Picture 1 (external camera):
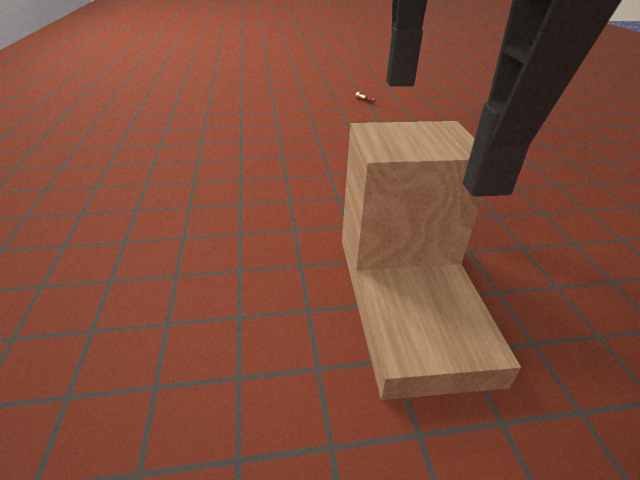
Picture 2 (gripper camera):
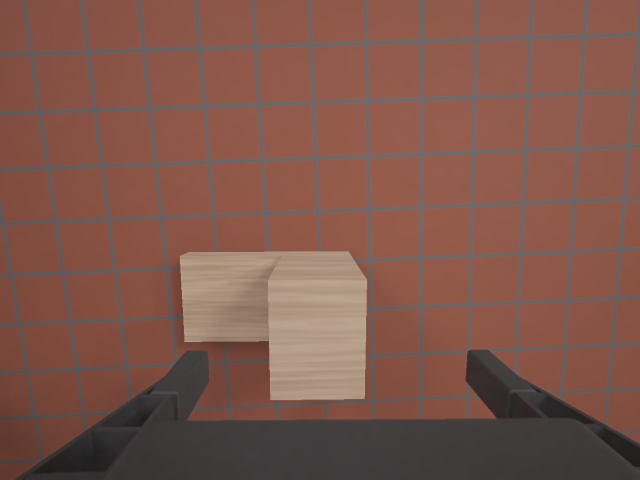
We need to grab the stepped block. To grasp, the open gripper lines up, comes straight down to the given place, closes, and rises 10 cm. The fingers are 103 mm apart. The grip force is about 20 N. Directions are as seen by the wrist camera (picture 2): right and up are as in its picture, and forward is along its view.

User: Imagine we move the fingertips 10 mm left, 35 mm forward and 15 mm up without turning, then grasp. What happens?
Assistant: It's held firmly, and lifts cleanly.
